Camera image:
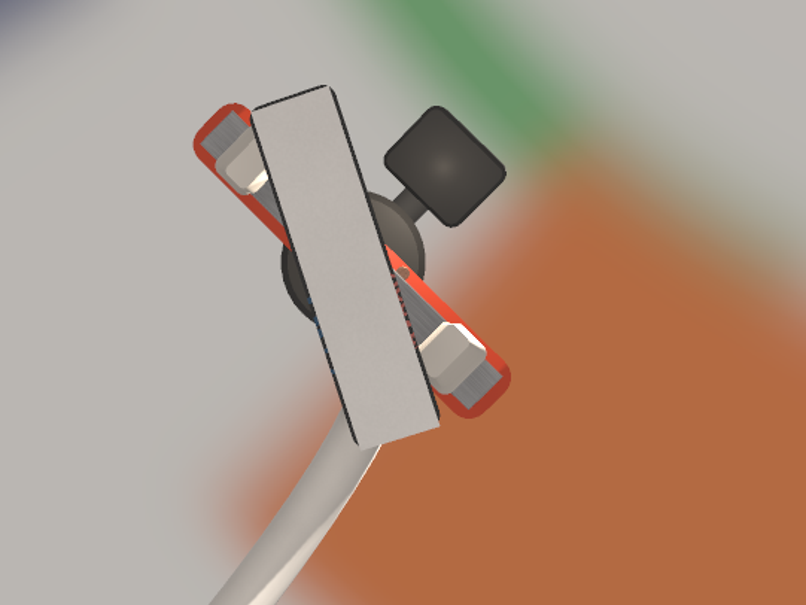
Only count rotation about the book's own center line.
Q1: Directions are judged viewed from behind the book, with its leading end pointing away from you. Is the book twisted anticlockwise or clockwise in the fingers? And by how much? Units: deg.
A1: Anticlockwise, 27°
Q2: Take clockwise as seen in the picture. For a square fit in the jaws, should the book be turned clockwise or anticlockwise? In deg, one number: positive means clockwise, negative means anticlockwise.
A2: -27
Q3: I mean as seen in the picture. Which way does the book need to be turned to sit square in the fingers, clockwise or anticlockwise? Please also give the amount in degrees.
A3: Anticlockwise, 27°
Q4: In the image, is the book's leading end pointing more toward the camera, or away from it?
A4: Toward
